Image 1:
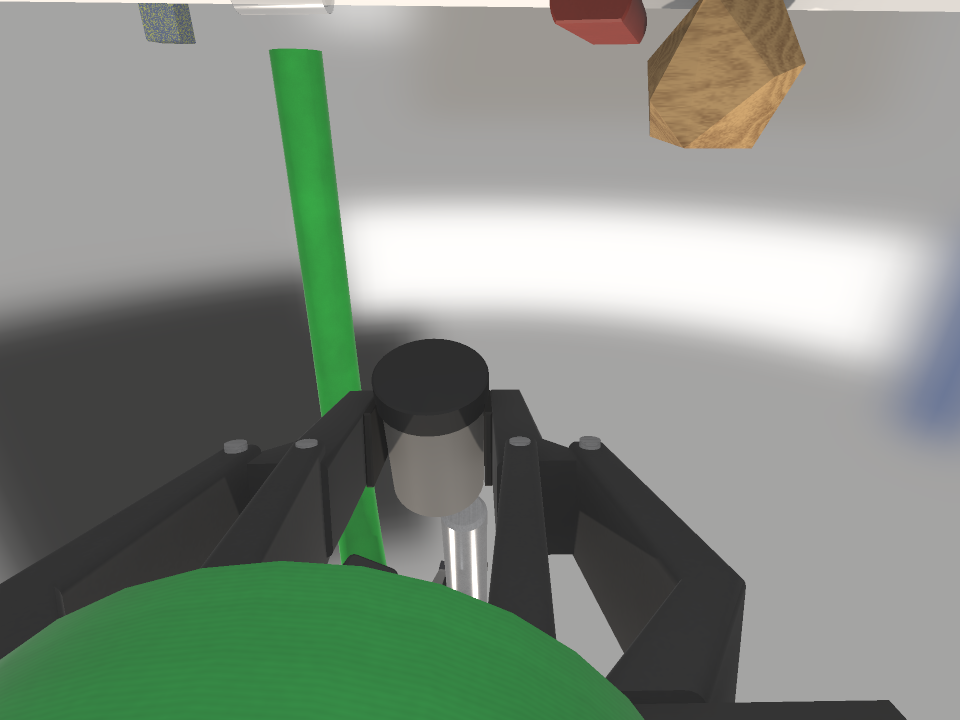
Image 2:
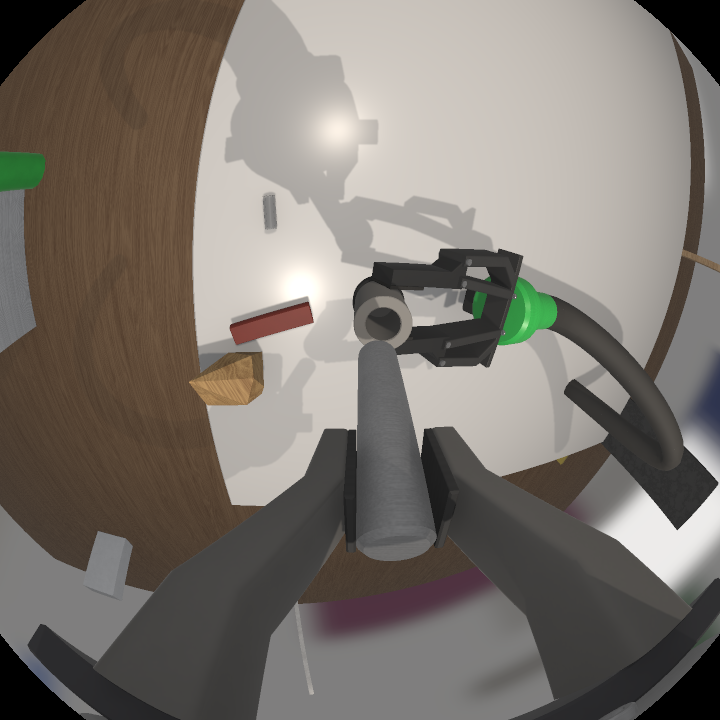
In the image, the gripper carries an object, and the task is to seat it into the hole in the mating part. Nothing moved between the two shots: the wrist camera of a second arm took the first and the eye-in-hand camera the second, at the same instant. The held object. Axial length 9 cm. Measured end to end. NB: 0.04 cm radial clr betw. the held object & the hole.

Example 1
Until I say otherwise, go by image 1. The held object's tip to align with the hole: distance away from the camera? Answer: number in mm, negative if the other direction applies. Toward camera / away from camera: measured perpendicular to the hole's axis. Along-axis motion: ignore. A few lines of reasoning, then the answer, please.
Image 1: tip at [463, 508], hole at [439, 479]
Image 2: tip at [377, 356], hole at [383, 324]
Let g be the gap along the axis, d the offset away from image 1's camera, and s the offset to the right in image 1
s ≈ 8.2 mm
In image 1 it looks 11.7 mm out along the axis: 0.63 g - 0.78 d + 0.03 s = 11.7
In image 2 it looks -5.6 mm across the axis (right is positive): -0.9 d - 0.43 s = -5.6
Solving: g = 21.0 mm, d = 2.3 mm
Final answer: -2.3

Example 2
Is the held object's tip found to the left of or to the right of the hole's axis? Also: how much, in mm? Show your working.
Tip at [463, 508], hole at [439, 479]
Gap along the axis ≈ 21.2 mm
Pushed straight in, it lands at [462, 472]
Its miss has a component of 23.6 px to the right
Scale that way ≈ 2.87 px/mm
Offset = 23.6 / 2.87 = 8.2 mm
Final answer: 8.2 mm right

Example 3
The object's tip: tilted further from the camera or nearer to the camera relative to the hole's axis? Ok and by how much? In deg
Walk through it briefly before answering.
Tip at [463, 508]
50 mm back along its center line: [466, 578]
If it were straight, that would be at [466, 578]
The difference has a component of 0.0 px nearer to the camera
At about 2.18 px/mm, that's 0.0 / 2.18 = 0.0 mm
Its back end leans asin(0.0 / 50) = 0° that way
Final answer: 0°
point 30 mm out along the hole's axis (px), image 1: [443, 529]
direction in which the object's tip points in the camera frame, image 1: [0.00, -0.78, -0.63]
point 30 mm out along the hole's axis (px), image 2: [388, 350]
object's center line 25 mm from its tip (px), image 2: [380, 386]
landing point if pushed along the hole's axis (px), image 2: [375, 337]

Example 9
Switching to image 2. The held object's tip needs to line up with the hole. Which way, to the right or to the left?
right
